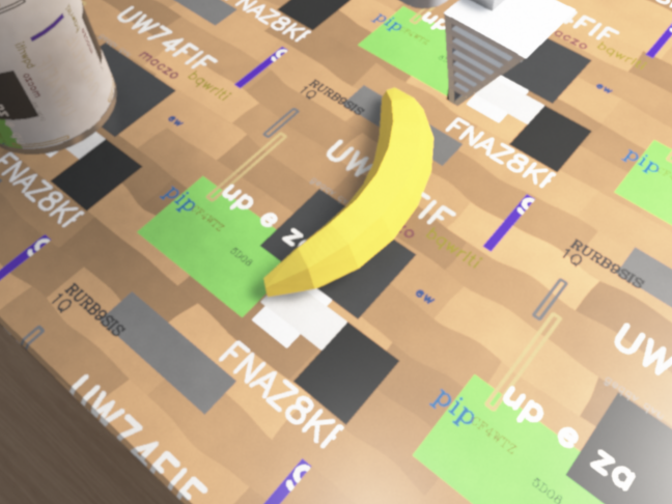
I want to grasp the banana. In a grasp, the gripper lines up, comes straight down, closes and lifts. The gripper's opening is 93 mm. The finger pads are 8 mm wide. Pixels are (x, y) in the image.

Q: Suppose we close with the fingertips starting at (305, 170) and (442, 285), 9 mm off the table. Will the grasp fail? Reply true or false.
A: false
